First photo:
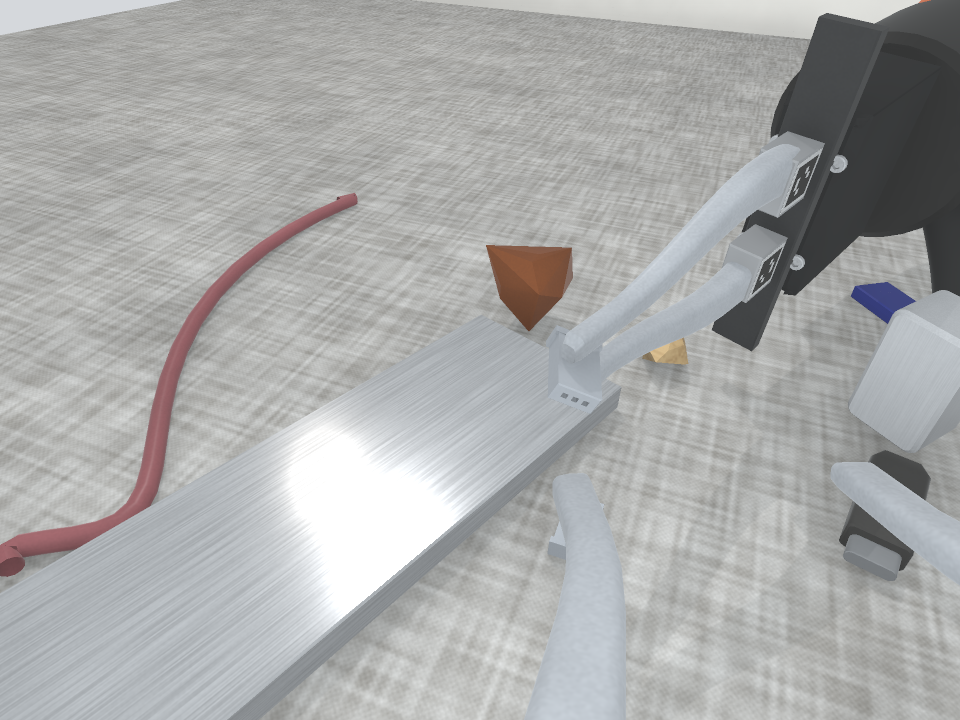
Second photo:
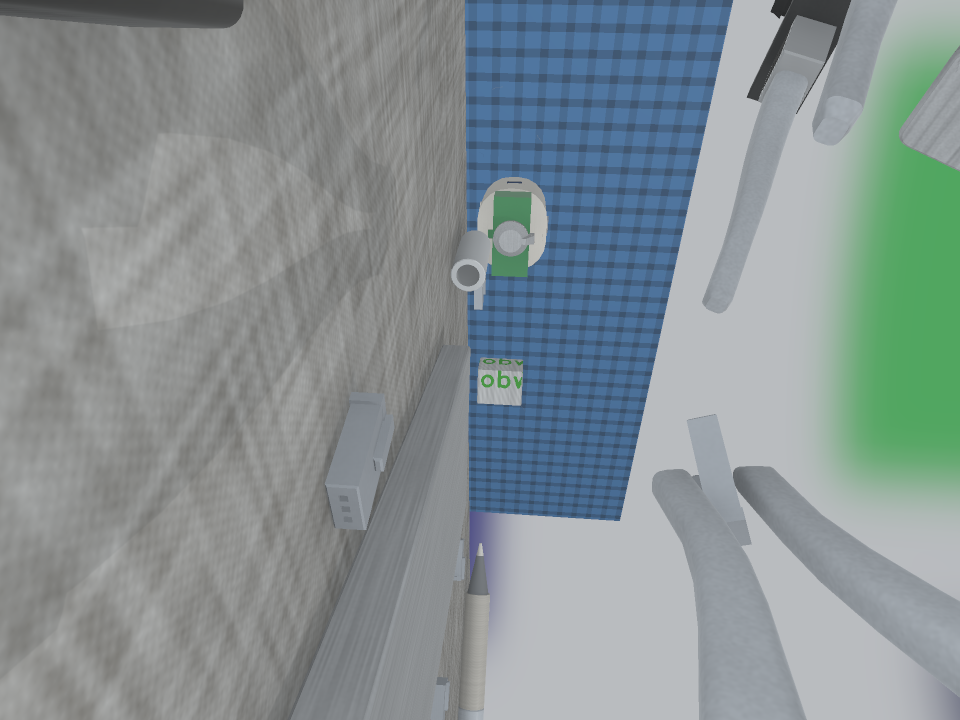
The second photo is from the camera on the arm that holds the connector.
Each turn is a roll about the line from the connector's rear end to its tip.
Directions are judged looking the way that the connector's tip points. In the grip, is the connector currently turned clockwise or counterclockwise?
Counterclockwise

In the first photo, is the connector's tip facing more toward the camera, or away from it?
Toward

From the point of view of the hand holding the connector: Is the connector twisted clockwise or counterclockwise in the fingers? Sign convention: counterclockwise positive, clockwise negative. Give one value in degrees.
22
